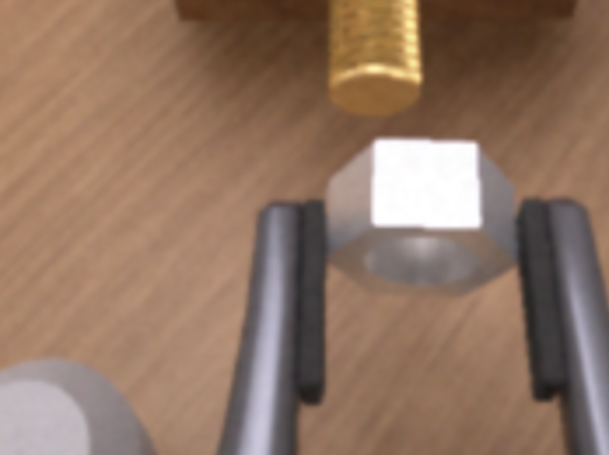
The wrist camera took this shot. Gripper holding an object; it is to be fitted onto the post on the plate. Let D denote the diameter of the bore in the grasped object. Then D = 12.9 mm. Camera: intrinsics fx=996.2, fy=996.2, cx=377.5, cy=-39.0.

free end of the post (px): (375, 95)
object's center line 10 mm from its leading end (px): (421, 260)
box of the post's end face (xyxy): [330, 71, 420, 117]
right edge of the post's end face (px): (420, 93)
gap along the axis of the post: 11.7 mm
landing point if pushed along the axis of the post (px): (417, 95)
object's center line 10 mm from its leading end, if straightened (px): (425, 262)
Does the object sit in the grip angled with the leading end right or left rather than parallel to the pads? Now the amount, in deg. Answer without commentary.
right, 2 degrees
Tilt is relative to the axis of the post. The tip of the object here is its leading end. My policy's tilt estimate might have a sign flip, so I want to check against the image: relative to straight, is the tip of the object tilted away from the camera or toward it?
The tip is tilted away from the camera.
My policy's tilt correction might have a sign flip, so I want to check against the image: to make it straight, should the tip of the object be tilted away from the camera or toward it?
The tip should be tilted toward the camera.
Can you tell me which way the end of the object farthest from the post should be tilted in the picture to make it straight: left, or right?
Right
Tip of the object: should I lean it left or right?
Left.
